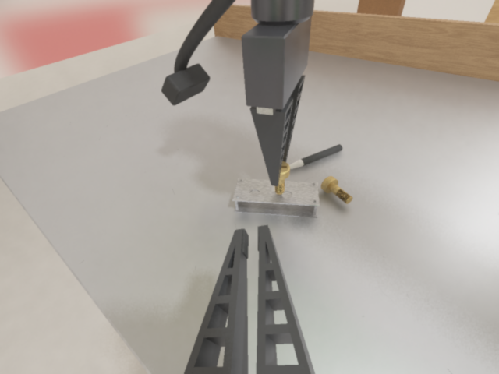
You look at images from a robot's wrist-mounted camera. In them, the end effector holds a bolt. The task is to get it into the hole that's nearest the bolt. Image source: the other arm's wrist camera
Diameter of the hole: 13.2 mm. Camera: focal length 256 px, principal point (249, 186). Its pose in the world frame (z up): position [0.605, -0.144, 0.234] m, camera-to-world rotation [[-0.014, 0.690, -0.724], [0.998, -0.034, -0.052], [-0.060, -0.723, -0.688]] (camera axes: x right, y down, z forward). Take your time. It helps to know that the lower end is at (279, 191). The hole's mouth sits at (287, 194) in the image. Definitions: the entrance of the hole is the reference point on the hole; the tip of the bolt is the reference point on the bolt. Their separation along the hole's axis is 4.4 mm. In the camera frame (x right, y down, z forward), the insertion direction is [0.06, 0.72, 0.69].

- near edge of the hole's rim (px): (287, 198)
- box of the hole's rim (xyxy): [282, 191, 292, 198]
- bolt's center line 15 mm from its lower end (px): (279, 183)
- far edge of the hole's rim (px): (287, 191)
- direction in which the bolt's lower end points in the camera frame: [0.08, 0.69, 0.72]
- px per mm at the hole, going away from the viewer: 0.6
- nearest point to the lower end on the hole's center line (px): (287, 192)
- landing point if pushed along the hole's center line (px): (279, 193)
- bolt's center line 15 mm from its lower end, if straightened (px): (279, 182)

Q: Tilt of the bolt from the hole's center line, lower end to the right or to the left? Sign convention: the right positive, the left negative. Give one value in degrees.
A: 0

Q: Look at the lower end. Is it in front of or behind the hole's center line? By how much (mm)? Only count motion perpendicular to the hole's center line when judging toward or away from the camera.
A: 1.4 mm behind

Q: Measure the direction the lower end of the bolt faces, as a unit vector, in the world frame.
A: [-0.05, 0.01, -1.00]

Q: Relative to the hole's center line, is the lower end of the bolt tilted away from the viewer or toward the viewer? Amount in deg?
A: 3 degrees away

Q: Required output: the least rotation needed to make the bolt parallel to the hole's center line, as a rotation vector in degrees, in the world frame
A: [-1, -3, 0]

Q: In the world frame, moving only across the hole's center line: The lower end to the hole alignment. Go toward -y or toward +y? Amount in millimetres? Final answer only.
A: 9.5 mm +y

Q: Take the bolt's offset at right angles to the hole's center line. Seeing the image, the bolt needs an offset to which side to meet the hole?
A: The right

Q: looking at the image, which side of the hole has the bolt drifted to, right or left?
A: left

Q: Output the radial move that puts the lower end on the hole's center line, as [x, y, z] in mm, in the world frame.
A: [2.5, 9.5, 0.0]

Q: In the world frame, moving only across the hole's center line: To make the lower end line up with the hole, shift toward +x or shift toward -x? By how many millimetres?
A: 2.5 mm +x
